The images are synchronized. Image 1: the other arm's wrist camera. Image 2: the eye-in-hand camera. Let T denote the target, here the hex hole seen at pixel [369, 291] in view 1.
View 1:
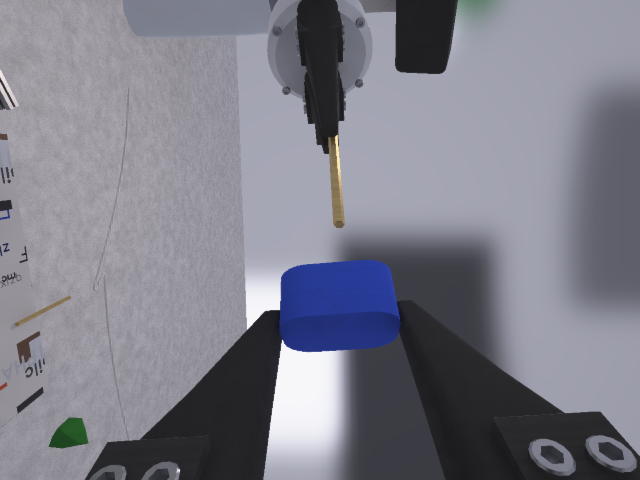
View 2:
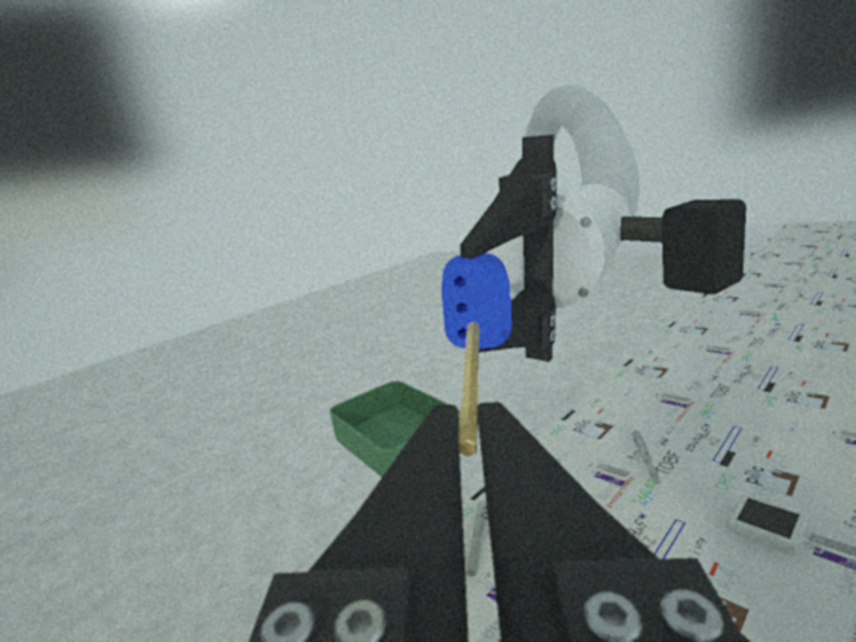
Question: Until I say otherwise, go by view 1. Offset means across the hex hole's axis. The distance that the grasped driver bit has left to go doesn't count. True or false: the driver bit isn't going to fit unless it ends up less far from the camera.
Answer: False
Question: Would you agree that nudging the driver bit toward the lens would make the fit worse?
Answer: Yes
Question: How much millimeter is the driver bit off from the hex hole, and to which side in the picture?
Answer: 7 mm to the left
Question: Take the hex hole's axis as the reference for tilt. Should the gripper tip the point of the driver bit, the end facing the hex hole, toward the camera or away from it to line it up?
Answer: Away from it
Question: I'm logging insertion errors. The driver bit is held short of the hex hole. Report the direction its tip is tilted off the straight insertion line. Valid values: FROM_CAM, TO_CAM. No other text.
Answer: TO_CAM
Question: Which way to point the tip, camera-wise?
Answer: Away from the camera.
